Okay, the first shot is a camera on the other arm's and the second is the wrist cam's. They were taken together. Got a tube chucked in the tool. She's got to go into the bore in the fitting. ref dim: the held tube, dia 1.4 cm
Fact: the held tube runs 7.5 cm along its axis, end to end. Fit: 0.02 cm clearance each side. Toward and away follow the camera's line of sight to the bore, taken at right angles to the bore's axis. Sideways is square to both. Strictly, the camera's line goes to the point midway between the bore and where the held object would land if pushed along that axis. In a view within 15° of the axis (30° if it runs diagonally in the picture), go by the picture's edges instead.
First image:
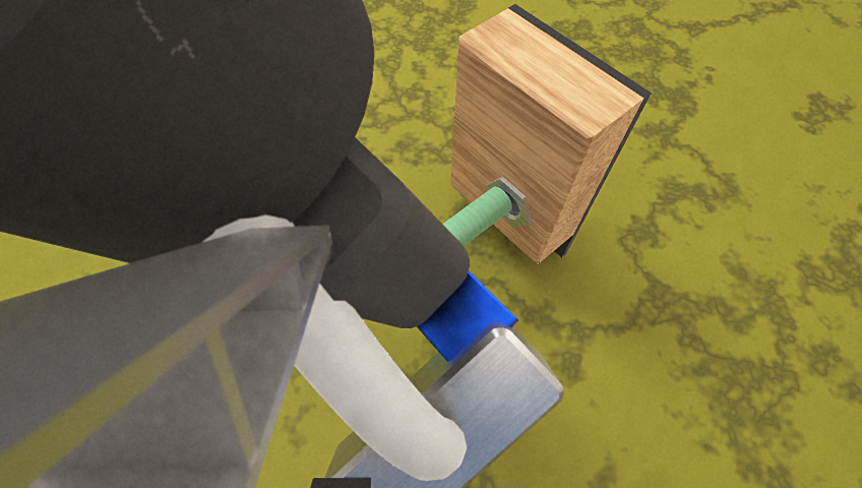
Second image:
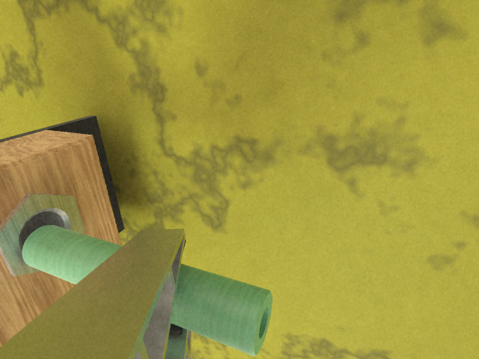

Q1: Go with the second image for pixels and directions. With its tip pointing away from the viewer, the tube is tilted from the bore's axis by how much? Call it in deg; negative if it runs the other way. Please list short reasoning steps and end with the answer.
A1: Tip at (45, 245)
50 mm back along its center line: (171, 289)
If it were straight, that would be at (171, 289)
The difference has a component of 0.0 px away from the viewer
At about 1.87 px/mm, that's 0.0 / 1.87 = 0.0 mm
Its rear end leans asin(0.0 / 50) = 0° that way
Answer: 0
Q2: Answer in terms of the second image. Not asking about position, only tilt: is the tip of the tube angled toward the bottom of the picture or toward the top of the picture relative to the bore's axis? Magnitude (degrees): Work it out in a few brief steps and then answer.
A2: Tip at (45, 245)
50 mm back along its center line: (171, 289)
If it were straight, that would be at (171, 289)
The difference has a component of 0.0 px toward the top of the picture
At about 4.2 px/mm, that's 0.0 / 4.2 = 0.0 mm
Its rear end leans asin(0.0 / 50) = 0° that way
Answer: 0 degrees
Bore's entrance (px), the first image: (507, 204)
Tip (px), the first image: (501, 199)
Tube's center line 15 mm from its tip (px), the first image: (478, 216)
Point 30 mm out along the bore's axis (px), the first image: (460, 239)
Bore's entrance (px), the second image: (47, 233)
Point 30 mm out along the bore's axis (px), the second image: (114, 254)
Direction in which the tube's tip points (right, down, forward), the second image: [-0.91, -0.14, 0.38]
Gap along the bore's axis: 1.4 mm
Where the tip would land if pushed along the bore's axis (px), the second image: (42, 244)
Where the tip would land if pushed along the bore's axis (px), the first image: (503, 197)
